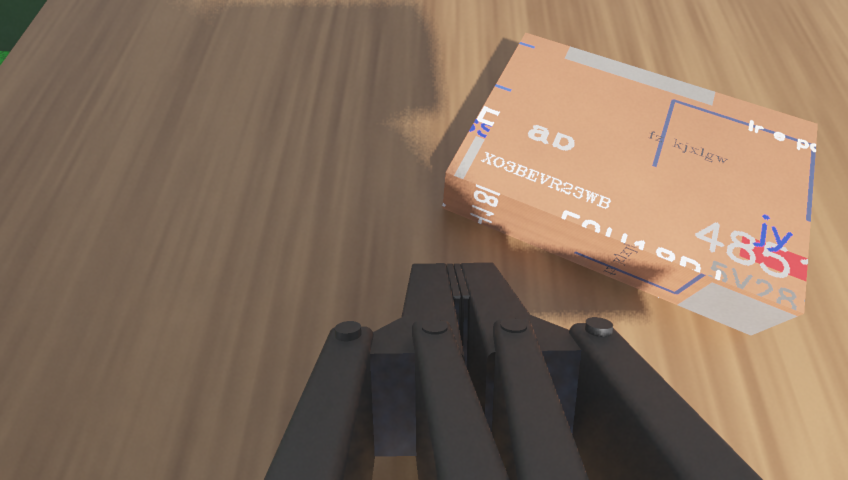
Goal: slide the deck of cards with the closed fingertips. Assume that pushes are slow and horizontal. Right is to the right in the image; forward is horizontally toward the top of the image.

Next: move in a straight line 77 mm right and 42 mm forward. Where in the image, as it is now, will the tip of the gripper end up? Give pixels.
(687, 176)

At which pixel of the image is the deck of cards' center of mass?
(625, 167)

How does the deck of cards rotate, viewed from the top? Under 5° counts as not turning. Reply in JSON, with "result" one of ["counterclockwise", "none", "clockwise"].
{"result": "counterclockwise"}

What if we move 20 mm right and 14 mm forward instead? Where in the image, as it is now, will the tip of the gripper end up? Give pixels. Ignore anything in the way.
(521, 254)
